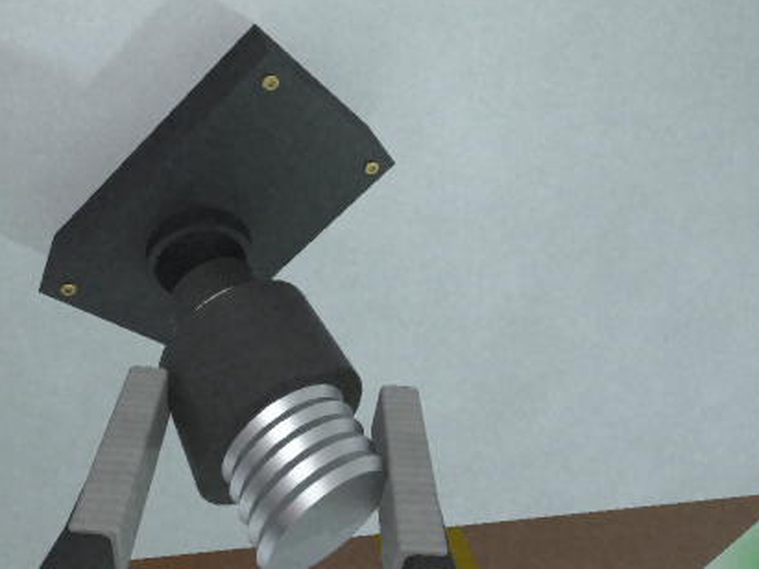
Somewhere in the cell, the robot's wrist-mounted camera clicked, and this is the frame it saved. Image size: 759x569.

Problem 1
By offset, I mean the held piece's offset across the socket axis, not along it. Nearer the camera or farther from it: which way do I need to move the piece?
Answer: Farther from it.
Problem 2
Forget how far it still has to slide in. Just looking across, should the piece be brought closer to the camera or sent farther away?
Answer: farther away
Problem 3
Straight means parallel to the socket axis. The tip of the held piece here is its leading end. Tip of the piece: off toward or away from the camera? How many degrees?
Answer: Toward, 2°
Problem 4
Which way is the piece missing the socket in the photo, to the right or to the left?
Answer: It's missing it to the right.
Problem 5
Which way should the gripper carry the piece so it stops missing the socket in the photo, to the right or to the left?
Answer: It should carry it to the left.
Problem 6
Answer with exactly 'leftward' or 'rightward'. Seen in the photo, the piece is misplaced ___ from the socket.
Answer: rightward
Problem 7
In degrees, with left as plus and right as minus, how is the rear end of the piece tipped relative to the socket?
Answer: -16°
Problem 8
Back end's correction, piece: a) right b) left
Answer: b
